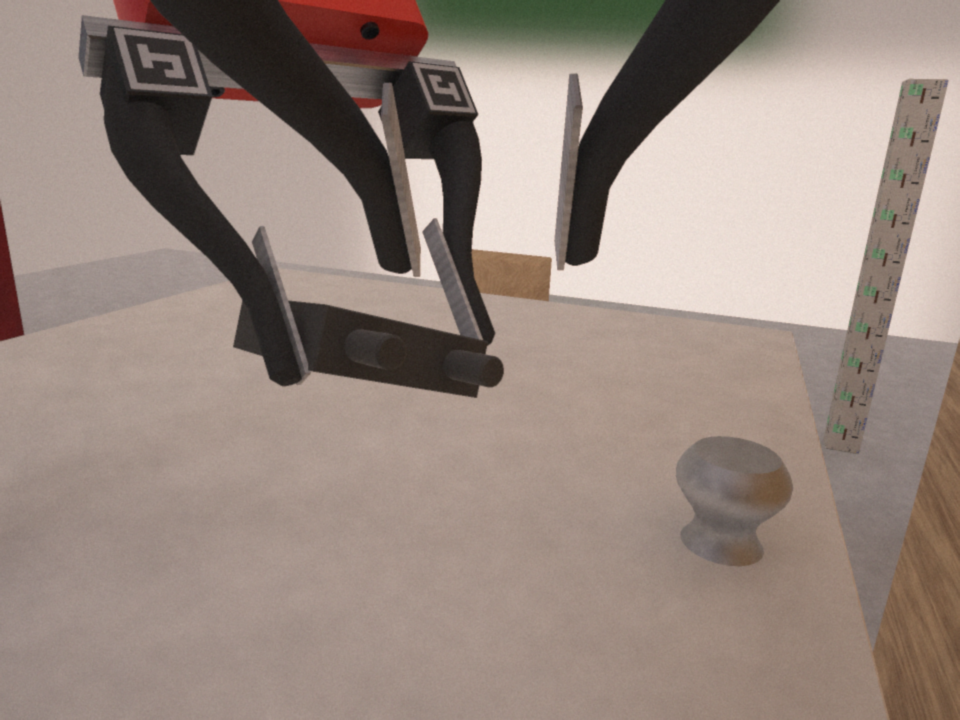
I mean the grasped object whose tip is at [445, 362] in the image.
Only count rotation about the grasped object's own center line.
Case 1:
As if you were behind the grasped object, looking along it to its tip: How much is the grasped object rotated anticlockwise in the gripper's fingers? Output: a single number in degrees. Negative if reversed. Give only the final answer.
18
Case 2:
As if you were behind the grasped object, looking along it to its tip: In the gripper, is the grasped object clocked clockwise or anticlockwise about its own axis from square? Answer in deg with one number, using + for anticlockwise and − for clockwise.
18
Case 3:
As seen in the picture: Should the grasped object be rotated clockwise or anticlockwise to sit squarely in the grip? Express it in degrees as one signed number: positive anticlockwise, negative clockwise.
18
